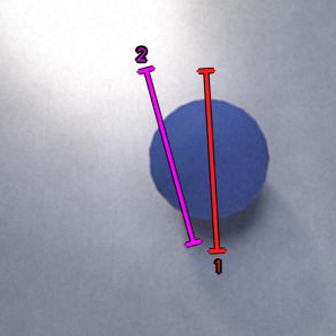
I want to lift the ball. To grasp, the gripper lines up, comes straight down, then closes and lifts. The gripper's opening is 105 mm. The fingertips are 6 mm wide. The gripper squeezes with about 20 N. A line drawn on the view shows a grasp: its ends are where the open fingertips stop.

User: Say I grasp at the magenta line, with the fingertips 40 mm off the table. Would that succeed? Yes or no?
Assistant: No
